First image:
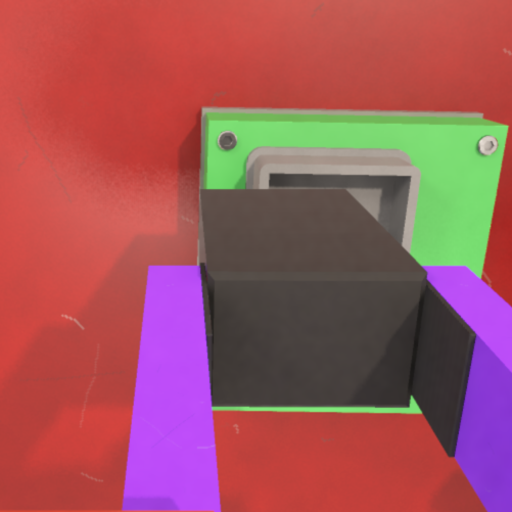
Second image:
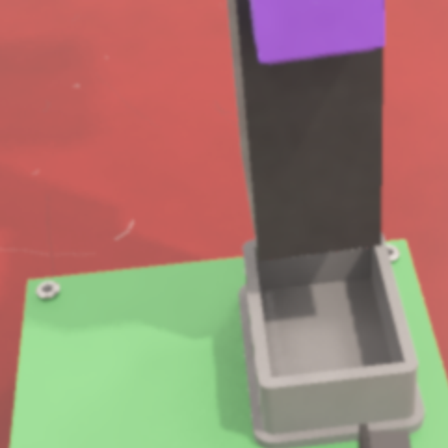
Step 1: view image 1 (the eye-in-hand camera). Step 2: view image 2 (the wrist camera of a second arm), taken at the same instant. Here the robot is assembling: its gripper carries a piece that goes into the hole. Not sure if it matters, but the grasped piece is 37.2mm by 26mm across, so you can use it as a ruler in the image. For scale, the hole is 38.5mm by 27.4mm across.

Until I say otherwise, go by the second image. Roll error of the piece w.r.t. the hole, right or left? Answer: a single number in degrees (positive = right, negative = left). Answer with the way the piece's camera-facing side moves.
1

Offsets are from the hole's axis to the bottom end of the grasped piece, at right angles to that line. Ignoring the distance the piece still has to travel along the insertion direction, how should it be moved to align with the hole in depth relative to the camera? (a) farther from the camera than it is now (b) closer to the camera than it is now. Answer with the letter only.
b

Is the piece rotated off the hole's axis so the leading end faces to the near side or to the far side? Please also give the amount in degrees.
0°
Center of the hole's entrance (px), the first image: [335, 223]
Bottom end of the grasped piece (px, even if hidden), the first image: [269, 237]
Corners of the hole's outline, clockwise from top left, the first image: [269, 173], [411, 175], [398, 271], [263, 269]
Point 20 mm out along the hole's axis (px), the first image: [351, 243]
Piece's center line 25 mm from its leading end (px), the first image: [281, 267]
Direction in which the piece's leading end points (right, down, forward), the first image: [0.01, -0.37, 0.93]
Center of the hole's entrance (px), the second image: [325, 301]
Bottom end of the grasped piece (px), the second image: [307, 200]
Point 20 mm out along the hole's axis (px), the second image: [323, 232]
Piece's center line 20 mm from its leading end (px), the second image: [304, 128]
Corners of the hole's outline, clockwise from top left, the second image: [253, 247], [372, 234], [405, 362], [271, 377]
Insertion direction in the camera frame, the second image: [0.03, 0.77, 0.63]
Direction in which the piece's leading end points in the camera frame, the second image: [0.04, 0.78, 0.63]
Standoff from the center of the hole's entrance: 12 mm
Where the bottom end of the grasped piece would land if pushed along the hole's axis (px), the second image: [308, 240]
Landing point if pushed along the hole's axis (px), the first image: [264, 225]
